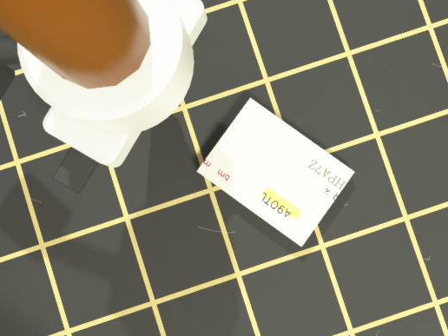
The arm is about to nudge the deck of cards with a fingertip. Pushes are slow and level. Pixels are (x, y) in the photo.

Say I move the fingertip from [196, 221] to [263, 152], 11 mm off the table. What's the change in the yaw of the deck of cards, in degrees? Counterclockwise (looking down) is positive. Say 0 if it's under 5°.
-27
